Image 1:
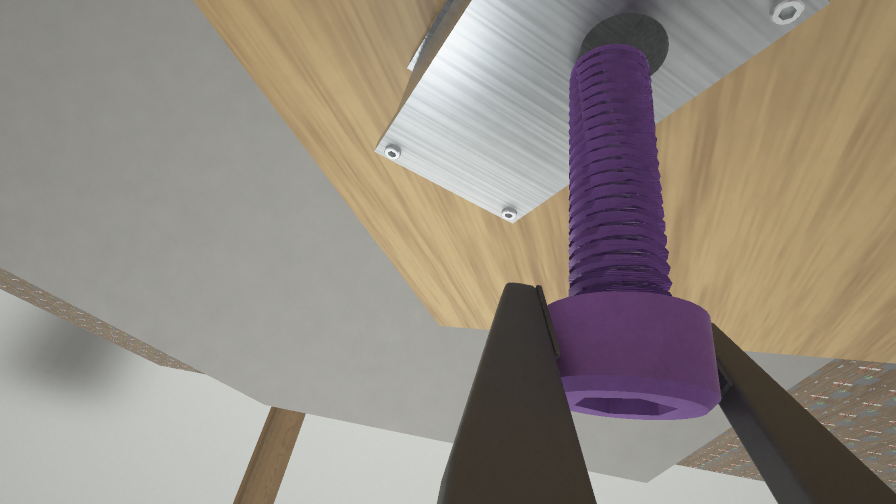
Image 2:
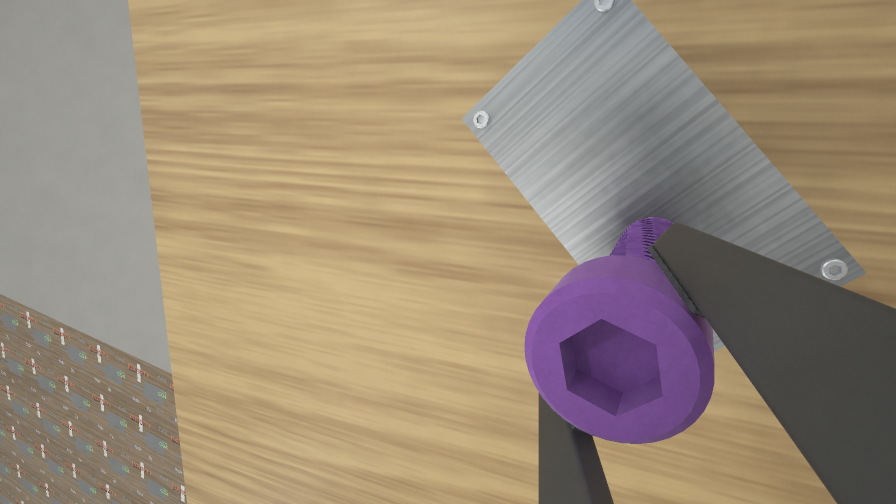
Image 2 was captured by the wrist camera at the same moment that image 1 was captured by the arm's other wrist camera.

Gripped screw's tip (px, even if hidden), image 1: (608, 73)
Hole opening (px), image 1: (622, 52)
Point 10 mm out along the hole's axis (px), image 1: (621, 79)
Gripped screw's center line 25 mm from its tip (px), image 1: (611, 149)
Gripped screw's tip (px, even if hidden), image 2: (653, 246)
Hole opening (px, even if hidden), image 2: (667, 257)
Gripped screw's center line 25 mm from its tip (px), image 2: (644, 268)
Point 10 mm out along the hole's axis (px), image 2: (669, 265)
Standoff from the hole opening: 1.2 mm
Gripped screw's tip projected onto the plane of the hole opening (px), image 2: (653, 245)
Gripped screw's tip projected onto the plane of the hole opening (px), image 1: (608, 70)

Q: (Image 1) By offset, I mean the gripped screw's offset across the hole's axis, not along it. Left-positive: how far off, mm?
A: 3.2 mm

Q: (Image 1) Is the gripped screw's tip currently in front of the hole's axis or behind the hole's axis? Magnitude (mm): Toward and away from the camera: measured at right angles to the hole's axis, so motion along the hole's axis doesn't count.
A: Behind, 4.9 mm

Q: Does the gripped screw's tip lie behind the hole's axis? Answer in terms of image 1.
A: Yes

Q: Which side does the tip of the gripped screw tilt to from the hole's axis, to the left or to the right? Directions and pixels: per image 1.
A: Left

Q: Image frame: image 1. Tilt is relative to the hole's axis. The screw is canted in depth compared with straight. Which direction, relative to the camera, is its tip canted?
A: Toward the camera

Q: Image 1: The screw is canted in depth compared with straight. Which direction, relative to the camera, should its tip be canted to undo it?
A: Away from the camera

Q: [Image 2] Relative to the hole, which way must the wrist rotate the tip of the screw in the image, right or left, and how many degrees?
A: Left, 5.7 degrees
